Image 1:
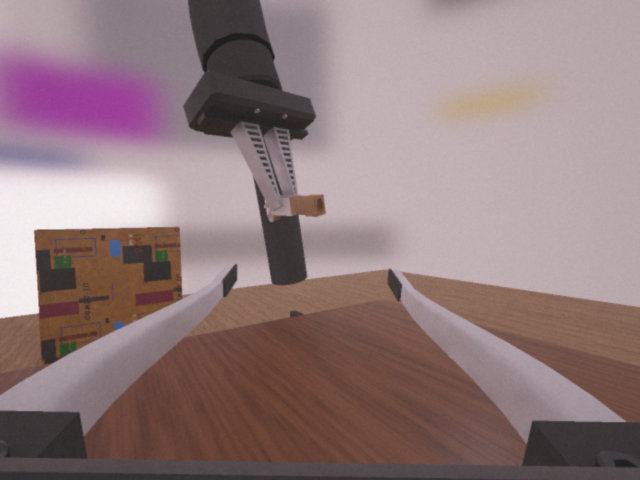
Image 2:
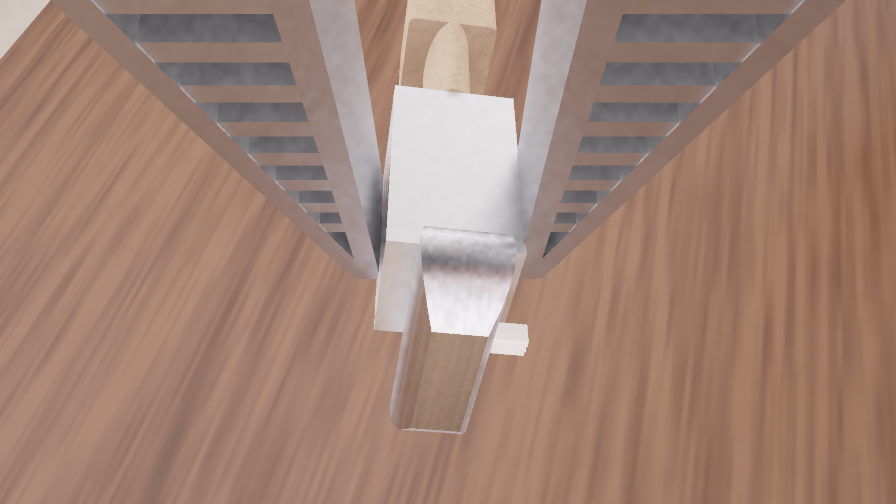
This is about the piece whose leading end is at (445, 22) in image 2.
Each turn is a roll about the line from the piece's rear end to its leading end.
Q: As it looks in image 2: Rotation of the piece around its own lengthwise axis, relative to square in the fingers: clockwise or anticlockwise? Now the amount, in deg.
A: Clockwise, 8°
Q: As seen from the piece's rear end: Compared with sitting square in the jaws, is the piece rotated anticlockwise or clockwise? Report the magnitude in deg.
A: Clockwise, 8°
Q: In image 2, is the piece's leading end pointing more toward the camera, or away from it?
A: Away
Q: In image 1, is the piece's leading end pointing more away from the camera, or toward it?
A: Toward
